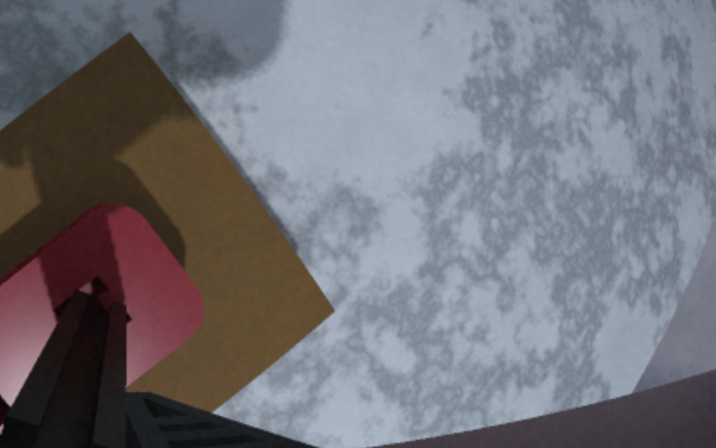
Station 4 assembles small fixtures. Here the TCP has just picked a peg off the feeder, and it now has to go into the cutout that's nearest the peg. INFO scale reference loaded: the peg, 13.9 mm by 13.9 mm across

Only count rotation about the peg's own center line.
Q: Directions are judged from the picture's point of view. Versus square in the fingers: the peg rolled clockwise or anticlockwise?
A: Clockwise
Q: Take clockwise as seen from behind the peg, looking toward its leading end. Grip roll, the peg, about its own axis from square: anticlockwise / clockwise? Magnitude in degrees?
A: 18 degrees clockwise
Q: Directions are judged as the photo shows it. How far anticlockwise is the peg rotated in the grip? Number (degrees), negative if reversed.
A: -18
